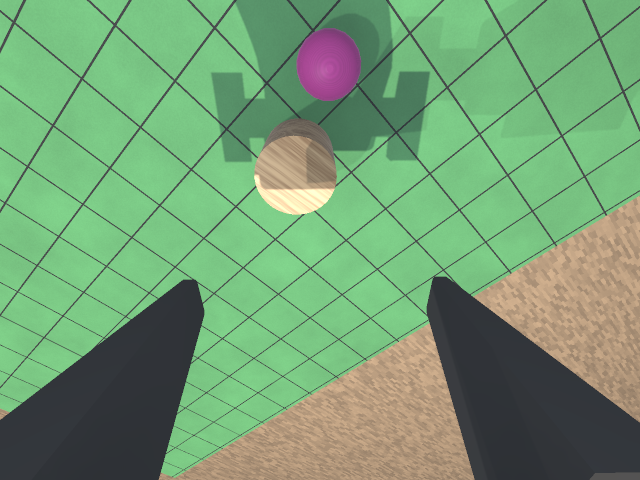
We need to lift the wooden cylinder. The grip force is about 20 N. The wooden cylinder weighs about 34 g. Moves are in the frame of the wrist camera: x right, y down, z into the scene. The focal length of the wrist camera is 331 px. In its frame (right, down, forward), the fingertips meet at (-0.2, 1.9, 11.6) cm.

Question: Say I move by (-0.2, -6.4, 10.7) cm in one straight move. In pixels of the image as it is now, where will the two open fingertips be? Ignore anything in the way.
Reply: (255, 173) and (374, 172)

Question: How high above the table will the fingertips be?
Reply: -1.1 cm

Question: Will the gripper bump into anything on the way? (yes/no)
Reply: yes

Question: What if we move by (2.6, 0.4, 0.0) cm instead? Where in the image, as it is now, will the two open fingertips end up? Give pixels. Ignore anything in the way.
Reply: (275, 308) and (503, 305)

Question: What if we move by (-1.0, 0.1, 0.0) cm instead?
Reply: (171, 299) and (399, 296)

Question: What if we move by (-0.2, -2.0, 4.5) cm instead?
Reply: (230, 238) and (394, 236)

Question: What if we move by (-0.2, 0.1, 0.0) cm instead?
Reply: (195, 299) and (424, 296)

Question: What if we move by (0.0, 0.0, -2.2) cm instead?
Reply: (173, 309) and (456, 306)

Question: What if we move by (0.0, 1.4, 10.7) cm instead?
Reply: (258, 289) and (377, 287)
